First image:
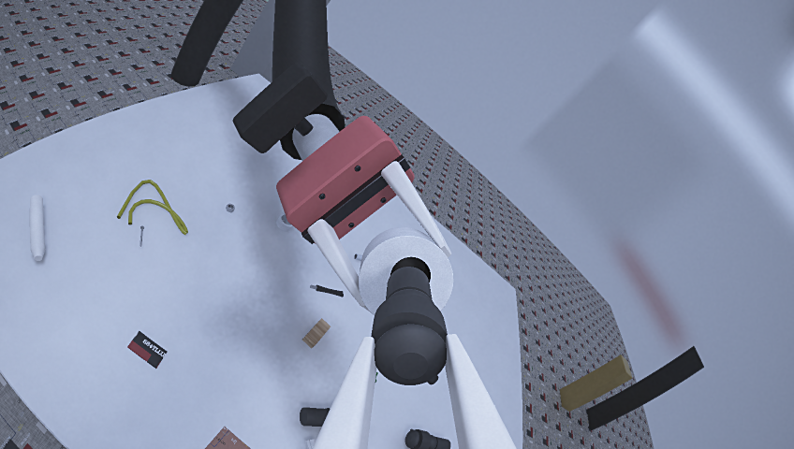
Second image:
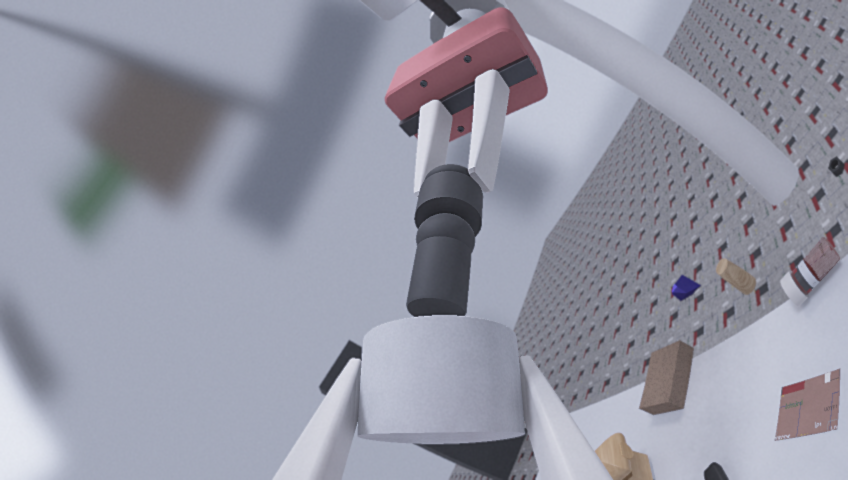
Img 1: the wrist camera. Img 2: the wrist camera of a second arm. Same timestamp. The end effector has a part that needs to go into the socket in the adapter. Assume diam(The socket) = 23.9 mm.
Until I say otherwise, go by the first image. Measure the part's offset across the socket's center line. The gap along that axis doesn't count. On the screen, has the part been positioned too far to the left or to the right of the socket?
It has been positioned too far to the left.
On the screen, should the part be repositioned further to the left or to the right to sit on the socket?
It should be repositioned further to the right.
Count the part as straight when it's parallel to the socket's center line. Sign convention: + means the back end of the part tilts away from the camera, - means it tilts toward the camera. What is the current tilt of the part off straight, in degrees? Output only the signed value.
+5
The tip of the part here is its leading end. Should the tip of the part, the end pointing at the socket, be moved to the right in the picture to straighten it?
No
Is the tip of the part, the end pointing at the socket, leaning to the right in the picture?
Yes
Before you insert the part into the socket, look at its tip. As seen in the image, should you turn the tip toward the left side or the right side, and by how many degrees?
The left side, 6 degrees
